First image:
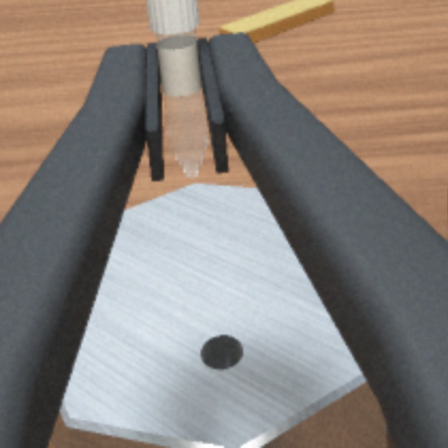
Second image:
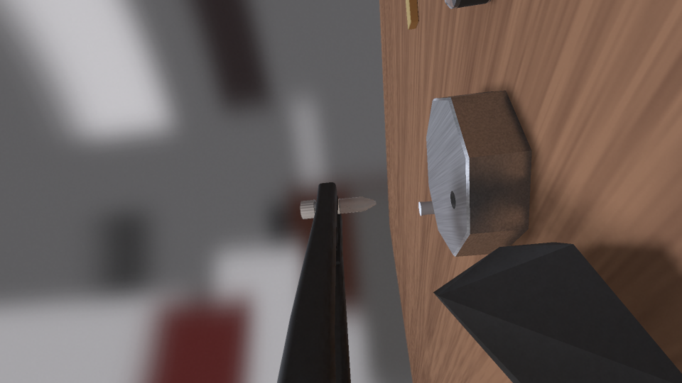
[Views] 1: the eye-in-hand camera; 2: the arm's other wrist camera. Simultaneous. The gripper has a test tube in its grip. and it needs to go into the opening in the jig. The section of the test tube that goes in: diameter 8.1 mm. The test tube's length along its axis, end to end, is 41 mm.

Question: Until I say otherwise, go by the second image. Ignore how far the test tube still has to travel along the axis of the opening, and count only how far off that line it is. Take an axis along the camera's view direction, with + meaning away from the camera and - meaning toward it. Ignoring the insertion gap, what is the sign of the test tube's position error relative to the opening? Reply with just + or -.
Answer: +

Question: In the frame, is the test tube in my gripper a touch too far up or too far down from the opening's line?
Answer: up

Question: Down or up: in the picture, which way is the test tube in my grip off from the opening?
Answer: up
